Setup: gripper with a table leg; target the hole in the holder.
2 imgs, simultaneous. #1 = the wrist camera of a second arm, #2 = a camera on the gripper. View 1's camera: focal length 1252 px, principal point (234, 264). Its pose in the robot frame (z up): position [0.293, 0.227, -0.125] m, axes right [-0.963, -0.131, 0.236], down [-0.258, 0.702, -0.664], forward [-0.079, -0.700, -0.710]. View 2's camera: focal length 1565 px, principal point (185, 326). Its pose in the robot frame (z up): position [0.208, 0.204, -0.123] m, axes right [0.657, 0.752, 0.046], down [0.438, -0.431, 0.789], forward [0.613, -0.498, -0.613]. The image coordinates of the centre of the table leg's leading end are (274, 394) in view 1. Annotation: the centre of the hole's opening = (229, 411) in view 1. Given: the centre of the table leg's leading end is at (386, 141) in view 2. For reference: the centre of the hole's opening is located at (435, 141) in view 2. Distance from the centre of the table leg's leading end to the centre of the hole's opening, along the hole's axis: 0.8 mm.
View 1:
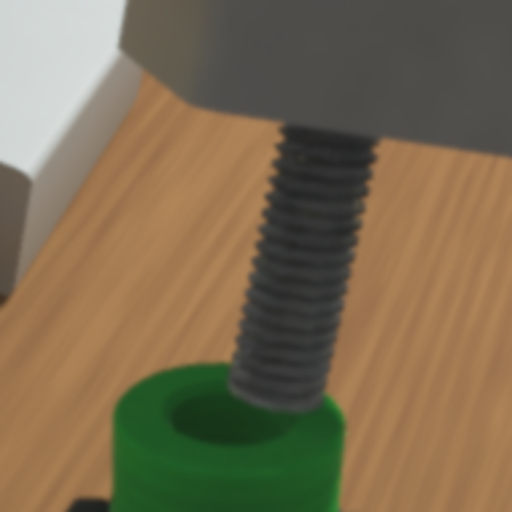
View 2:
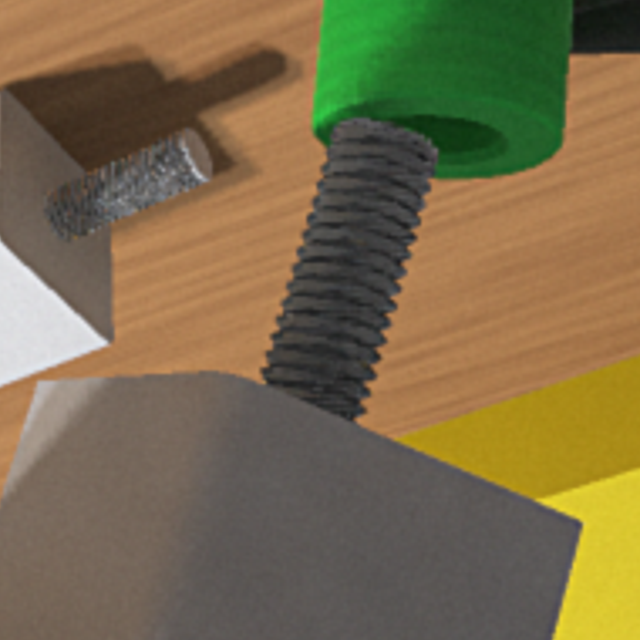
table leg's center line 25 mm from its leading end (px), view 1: (342, 78)
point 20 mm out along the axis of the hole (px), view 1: (242, 163)
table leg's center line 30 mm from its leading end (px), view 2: (267, 546)
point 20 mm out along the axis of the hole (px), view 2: (412, 414)
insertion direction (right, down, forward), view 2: [0.11, -0.97, 0.21]
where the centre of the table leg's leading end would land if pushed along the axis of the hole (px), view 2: (387, 130)
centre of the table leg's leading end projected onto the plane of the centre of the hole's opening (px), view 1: (273, 403)

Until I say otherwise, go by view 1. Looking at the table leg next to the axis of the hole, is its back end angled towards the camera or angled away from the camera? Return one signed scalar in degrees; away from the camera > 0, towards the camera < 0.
7

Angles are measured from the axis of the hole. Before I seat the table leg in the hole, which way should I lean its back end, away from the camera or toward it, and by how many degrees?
Toward the camera, by 7 degrees.

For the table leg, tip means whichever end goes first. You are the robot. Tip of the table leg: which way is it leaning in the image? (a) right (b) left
b

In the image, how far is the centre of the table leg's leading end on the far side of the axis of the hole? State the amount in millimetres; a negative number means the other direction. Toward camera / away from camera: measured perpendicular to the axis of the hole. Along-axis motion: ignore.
1.7

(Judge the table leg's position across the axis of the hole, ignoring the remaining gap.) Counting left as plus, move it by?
3.4 mm

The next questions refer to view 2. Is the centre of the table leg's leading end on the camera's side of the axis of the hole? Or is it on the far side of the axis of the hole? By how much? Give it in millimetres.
camera's side, 1.6 mm
